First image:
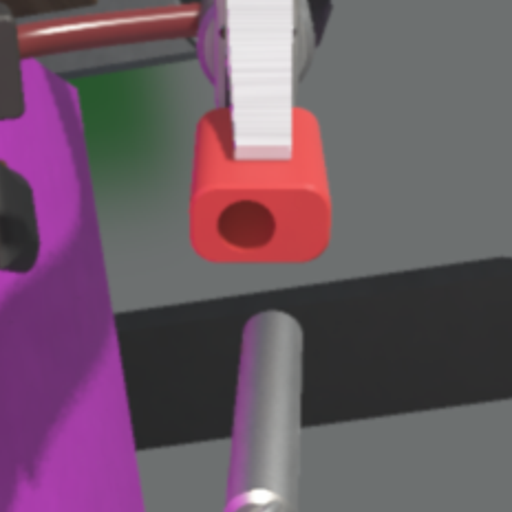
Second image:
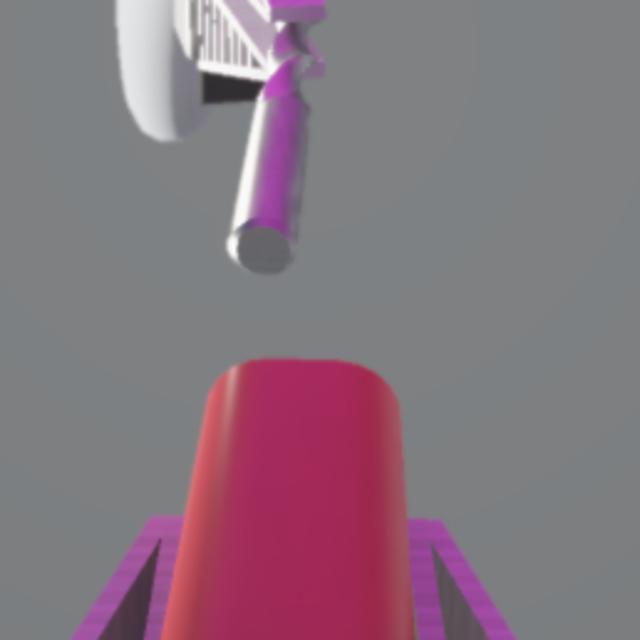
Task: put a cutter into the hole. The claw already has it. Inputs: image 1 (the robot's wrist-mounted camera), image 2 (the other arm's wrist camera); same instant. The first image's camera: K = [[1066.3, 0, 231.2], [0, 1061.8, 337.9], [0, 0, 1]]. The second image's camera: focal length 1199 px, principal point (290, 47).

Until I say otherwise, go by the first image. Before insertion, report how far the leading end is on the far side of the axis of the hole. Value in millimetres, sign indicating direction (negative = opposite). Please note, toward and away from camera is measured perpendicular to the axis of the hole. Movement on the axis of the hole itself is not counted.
-10.1
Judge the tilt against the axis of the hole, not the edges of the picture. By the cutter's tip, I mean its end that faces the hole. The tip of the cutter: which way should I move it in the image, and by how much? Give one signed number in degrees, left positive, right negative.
4°
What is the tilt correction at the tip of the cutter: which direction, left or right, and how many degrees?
Left, 4°
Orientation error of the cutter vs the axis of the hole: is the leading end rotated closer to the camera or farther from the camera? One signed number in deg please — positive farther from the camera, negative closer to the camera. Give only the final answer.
0
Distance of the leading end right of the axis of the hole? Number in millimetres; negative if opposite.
5.7
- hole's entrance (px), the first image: (246, 226)
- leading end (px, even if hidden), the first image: (272, 332)
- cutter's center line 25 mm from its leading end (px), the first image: (268, 403)
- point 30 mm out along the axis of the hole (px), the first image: (246, 283)
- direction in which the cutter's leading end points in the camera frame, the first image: [0.07, -0.57, 0.82]
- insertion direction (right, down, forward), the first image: [0.01, -0.56, 0.83]
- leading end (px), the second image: (262, 250)
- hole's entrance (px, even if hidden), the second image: (304, 459)
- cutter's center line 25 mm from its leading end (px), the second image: (272, 186)
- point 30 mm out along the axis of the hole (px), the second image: (312, 335)
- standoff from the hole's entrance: 67.6 mm
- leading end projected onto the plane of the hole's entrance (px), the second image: (225, 491)
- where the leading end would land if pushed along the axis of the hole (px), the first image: (266, 192)
